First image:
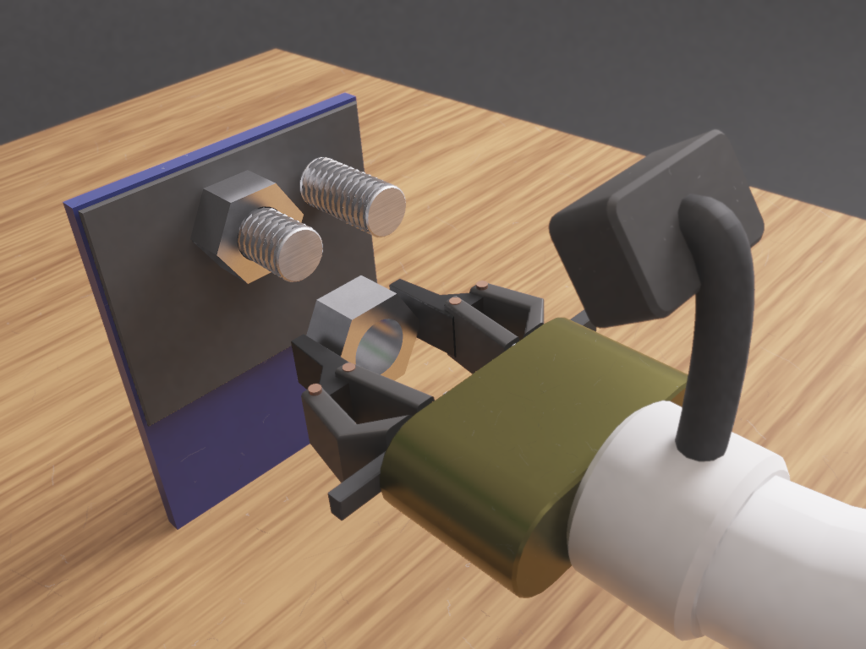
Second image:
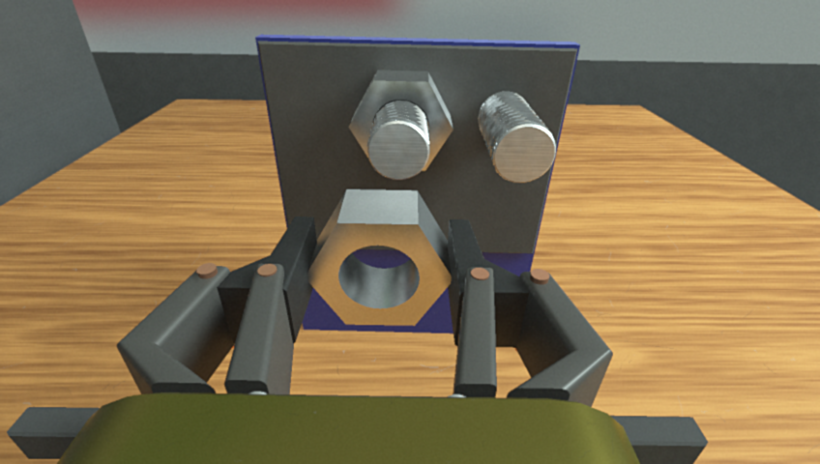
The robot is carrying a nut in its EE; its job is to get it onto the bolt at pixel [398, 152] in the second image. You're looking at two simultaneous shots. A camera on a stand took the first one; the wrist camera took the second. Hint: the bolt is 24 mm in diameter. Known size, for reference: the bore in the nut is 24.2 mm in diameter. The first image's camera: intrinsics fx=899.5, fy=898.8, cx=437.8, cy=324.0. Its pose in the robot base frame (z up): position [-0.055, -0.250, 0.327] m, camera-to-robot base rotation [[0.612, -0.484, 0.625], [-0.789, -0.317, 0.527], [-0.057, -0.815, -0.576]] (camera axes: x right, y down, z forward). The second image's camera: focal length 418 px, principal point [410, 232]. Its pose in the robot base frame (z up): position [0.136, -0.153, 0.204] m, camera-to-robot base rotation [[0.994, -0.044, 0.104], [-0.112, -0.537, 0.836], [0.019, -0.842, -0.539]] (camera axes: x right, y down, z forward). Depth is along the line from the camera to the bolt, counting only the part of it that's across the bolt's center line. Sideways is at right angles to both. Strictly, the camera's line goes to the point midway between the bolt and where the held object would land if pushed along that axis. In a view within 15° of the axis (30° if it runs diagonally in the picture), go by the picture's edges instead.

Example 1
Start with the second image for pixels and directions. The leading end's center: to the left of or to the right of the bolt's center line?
Left

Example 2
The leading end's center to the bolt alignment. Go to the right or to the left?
Right

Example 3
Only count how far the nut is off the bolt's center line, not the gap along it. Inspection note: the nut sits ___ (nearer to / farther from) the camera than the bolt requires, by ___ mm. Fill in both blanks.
Farther from, 21 mm

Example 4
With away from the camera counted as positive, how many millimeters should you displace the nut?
-21 mm
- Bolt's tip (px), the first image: [301, 255]
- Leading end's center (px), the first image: [344, 328]
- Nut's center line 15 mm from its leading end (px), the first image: [370, 342]
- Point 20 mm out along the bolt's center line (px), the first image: [332, 272]
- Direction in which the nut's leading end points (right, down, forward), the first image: [-0.71, -0.37, 0.59]
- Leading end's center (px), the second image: [383, 240]
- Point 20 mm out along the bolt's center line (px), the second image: [395, 175]
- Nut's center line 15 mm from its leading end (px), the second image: [380, 267]
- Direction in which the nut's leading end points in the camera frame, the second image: [0.00, -0.54, 0.84]
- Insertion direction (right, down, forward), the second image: [0.02, -0.54, 0.84]
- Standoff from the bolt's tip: 28 mm
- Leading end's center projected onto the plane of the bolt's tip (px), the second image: [388, 200]
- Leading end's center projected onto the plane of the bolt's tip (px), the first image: [300, 302]

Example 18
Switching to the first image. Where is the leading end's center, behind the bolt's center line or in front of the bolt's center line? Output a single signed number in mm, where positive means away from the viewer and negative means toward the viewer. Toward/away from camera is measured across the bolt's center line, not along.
13

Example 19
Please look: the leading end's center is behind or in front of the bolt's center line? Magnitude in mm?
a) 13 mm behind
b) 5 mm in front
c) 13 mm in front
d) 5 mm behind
a
